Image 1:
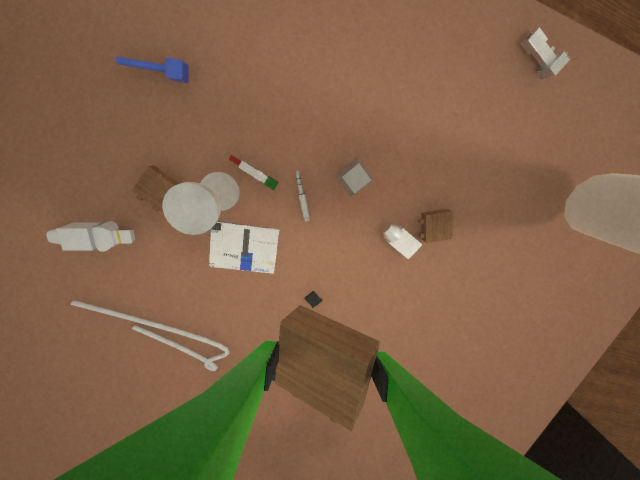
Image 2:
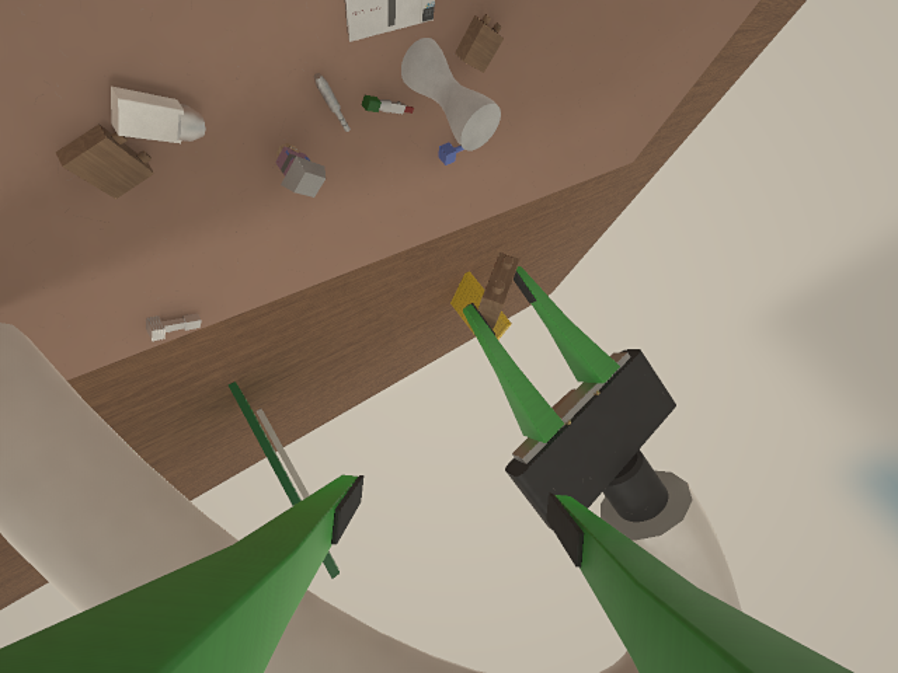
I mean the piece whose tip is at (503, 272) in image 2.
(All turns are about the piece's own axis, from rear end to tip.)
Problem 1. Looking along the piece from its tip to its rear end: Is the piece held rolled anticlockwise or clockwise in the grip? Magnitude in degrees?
anticlockwise, 27.7°

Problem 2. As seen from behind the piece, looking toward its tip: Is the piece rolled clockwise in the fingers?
yes

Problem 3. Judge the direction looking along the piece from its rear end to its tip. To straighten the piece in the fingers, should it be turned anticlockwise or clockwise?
anticlockwise

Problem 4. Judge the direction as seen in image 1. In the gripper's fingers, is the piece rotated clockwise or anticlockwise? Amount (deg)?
clockwise, 27.7°
